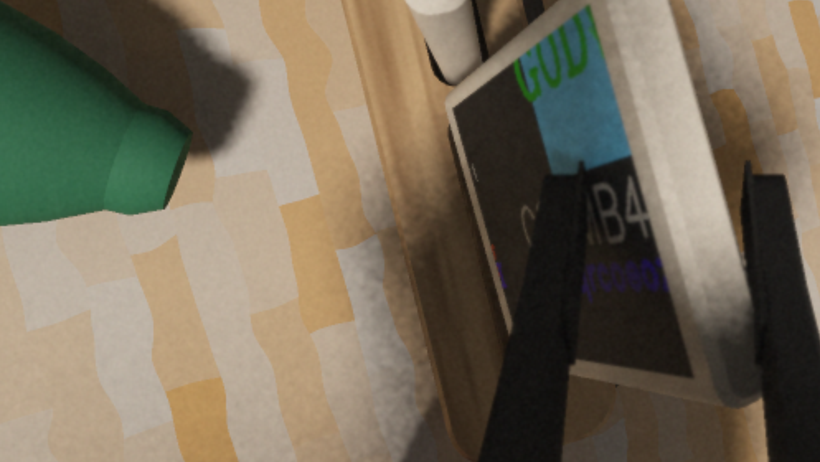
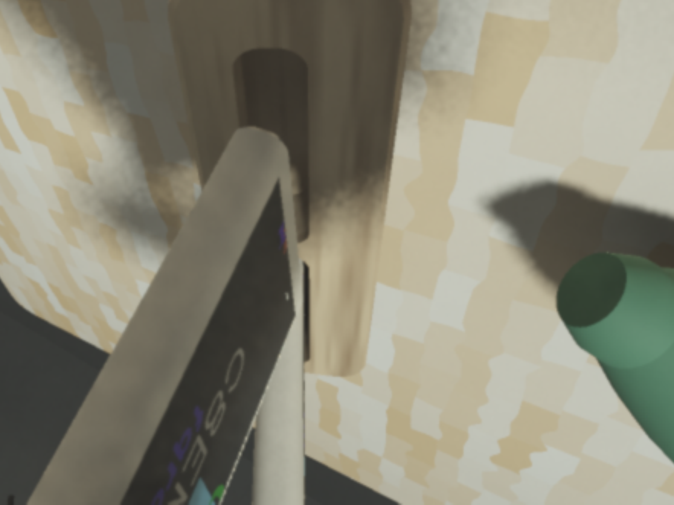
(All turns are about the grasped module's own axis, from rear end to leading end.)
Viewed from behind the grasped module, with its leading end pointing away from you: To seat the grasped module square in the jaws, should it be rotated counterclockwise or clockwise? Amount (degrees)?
Clockwise, 18.2°

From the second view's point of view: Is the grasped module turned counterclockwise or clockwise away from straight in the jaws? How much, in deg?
Counterclockwise, 18.2°

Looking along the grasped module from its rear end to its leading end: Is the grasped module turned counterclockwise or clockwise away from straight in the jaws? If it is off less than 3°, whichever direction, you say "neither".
Counterclockwise
